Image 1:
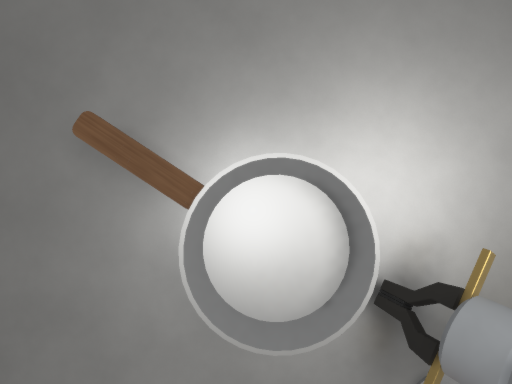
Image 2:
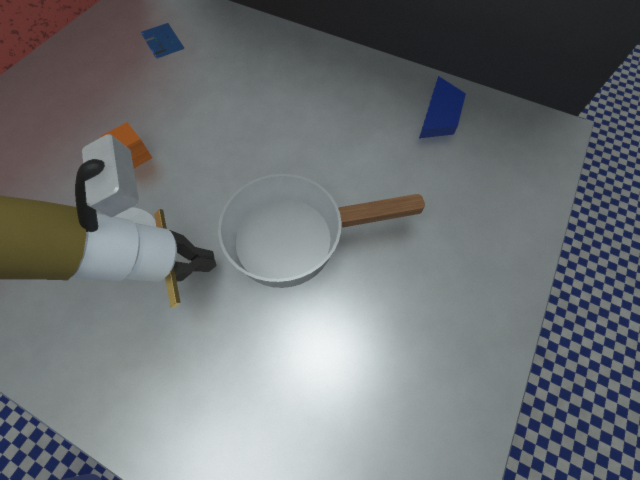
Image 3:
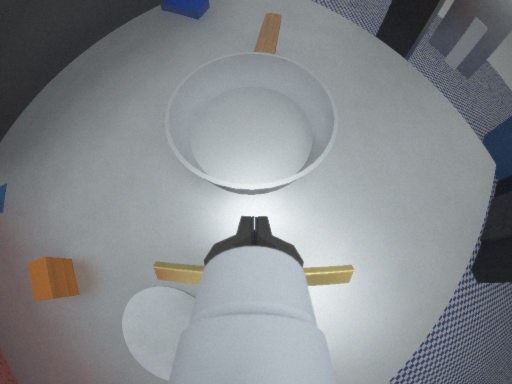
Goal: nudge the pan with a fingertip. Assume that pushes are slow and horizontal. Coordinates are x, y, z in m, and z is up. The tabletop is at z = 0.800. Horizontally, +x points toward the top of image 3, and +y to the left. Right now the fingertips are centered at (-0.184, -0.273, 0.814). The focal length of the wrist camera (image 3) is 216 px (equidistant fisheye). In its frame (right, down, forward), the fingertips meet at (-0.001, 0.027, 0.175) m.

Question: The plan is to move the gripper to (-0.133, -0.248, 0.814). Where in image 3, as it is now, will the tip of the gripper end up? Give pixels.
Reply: (226, 166)

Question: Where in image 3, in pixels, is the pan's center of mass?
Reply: (252, 117)

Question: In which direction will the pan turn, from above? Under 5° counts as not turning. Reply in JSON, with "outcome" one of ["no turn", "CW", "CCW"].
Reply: {"outcome": "CW"}
